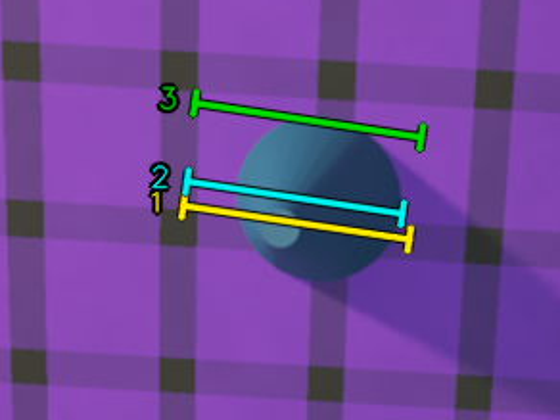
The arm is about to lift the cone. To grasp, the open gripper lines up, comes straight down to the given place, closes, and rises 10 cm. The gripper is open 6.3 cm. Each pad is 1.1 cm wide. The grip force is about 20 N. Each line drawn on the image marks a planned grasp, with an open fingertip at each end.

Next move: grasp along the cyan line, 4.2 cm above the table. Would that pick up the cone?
Yes.
